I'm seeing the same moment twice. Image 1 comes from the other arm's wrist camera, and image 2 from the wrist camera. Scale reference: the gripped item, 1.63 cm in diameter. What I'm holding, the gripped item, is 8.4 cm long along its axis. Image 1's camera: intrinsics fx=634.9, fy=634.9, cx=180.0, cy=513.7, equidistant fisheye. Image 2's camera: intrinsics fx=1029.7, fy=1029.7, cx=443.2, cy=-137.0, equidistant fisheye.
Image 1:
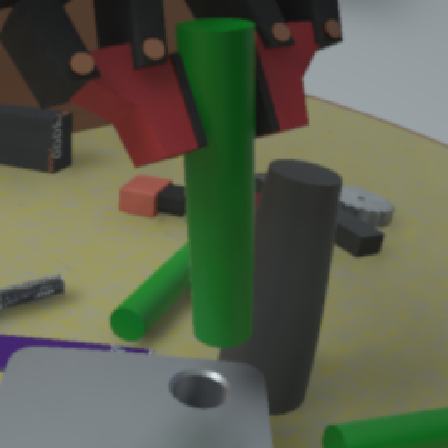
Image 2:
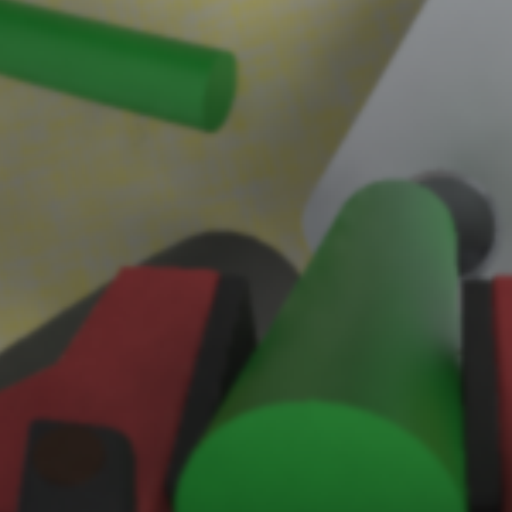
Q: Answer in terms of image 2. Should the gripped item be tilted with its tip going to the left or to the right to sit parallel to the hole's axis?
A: right
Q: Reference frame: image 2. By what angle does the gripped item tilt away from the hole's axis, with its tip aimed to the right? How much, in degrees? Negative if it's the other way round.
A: -10
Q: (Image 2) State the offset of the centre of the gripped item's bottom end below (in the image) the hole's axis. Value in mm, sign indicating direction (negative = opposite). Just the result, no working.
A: -3.1
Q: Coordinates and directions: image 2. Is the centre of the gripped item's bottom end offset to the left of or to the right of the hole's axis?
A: left
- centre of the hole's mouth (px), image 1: (200, 388)
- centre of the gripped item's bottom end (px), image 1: (222, 329)
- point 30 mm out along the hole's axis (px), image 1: (212, 302)
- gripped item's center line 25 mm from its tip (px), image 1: (221, 252)
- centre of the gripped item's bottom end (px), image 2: (394, 238)
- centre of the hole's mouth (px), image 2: (441, 229)
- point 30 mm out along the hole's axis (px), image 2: (400, 273)
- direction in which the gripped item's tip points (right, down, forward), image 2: [0.00, 0.16, 0.99]
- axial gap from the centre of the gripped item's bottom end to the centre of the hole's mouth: 22.5 mm
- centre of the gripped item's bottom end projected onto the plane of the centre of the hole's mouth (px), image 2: (425, 210)
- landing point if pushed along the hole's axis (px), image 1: (212, 392)
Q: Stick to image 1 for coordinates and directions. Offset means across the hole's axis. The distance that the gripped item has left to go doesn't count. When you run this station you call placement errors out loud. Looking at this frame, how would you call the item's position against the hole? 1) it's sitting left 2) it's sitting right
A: 2
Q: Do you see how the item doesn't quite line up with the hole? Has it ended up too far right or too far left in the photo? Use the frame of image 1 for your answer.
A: It's ended up too far right.
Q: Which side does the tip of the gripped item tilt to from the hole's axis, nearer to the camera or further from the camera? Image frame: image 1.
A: further
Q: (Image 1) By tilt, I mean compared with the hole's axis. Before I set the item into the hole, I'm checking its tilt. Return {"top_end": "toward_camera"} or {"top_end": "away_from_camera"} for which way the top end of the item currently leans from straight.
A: {"top_end": "toward_camera"}
